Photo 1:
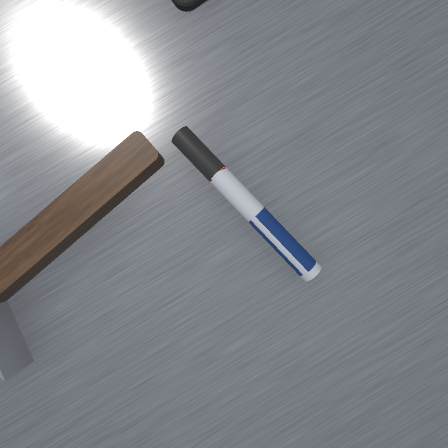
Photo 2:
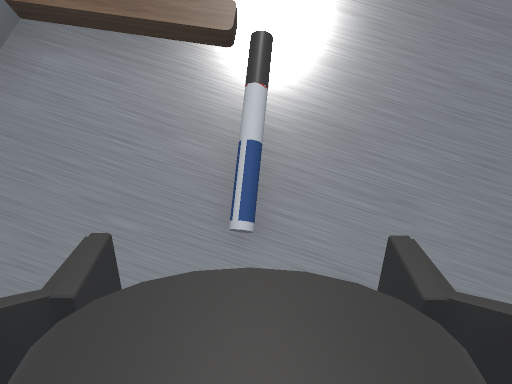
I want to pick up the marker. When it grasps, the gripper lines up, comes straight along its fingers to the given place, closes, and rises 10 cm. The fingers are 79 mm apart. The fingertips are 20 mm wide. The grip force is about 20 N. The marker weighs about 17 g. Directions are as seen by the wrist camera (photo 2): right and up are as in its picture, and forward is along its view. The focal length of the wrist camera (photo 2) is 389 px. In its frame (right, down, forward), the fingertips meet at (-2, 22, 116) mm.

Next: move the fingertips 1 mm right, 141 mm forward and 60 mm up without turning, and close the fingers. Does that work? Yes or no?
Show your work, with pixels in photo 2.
Open fingertips: (194, 133) and (313, 134)
Their height above the table: 14 mm
Way in: clear.
The fingers overlap it by 11 mm from their tips.
Width at the pads: 15 mm
Once gripped, the pads press on it about 5° from head-on.
Weight: about 17 g
Center of mass: (252, 128)
The pads can hold that.
Answer: Yes

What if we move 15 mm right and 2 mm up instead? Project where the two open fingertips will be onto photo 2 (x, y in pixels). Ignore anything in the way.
(166, 256) and (430, 258)

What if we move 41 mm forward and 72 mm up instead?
(153, 66) and (349, 69)

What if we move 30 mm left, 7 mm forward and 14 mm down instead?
(30, 306) and (280, 307)

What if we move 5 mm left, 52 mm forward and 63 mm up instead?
(148, 96) and (330, 98)

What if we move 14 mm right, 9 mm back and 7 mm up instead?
(158, 243) and (443, 245)

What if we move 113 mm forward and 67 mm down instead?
(186, 341) and (319, 342)
